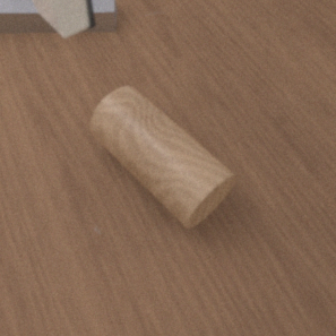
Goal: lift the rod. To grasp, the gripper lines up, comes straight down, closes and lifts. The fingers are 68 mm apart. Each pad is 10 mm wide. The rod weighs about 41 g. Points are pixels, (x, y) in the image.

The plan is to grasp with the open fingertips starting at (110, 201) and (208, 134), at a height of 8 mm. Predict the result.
It's held firmly, and lifts cleanly.
